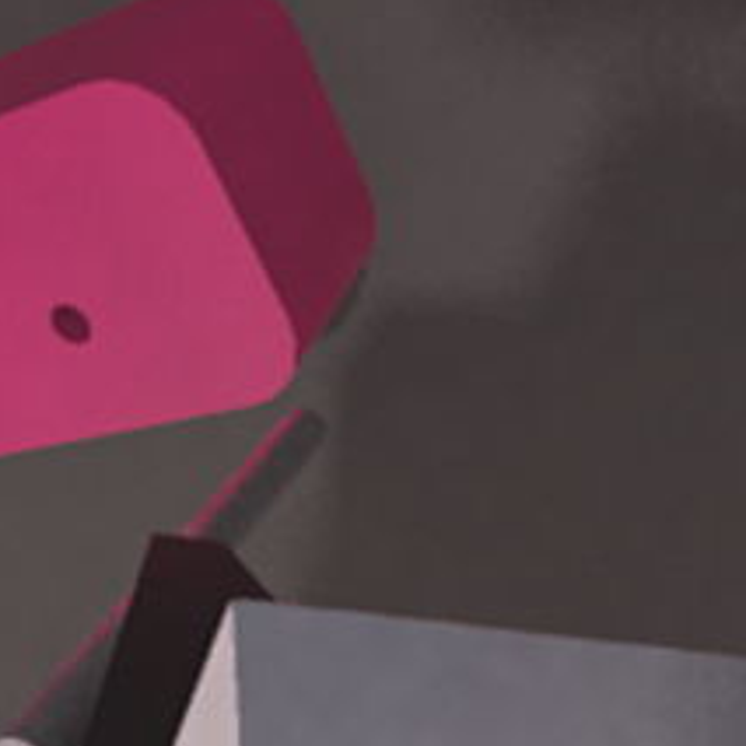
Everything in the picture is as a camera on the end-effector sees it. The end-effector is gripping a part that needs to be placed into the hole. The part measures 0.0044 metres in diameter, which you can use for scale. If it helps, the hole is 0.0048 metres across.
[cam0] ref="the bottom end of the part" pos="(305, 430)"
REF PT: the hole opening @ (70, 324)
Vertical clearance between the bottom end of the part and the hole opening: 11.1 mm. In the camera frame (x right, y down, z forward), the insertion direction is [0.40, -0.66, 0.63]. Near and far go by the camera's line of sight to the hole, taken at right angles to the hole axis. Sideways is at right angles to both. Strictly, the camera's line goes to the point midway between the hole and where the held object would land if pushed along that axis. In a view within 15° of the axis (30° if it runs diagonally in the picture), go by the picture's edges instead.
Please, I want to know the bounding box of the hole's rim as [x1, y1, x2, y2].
[50, 304, 91, 344]

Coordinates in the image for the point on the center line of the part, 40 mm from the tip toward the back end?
(106, 665)

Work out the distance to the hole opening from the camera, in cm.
15.8 cm

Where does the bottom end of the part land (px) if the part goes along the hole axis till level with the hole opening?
(346, 361)

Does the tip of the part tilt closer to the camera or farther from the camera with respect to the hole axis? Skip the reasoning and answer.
Farther

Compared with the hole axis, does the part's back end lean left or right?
Left

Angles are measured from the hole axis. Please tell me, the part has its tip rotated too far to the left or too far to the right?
Too far to the right.

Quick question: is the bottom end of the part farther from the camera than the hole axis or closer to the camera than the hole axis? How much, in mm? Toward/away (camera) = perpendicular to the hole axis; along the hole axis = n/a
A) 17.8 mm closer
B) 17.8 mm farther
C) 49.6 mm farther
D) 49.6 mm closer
A

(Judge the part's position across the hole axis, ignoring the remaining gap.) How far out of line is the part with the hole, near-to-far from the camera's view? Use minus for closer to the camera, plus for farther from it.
-17.8 mm

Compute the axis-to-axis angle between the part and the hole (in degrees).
12°
